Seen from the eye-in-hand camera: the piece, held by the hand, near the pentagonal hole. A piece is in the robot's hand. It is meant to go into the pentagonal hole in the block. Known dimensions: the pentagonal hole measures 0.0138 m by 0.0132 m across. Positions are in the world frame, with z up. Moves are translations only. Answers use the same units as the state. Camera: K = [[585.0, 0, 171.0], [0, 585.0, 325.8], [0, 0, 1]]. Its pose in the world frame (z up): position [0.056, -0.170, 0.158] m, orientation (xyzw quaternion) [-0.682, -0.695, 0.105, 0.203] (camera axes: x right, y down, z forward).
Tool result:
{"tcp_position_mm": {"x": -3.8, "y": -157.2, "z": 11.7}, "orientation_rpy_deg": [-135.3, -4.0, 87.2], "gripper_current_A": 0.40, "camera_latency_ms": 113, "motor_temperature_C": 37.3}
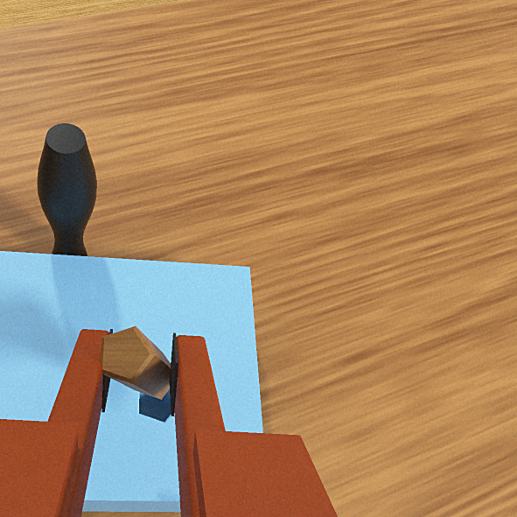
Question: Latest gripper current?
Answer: 0.40 A
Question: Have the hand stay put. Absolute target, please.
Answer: {"x": -3.8, "y": -157.2, "z": 11.7}
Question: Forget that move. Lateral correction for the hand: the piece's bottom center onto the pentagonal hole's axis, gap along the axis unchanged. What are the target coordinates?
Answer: {"x": -3.8, "y": -153.8, "z": 11.7}
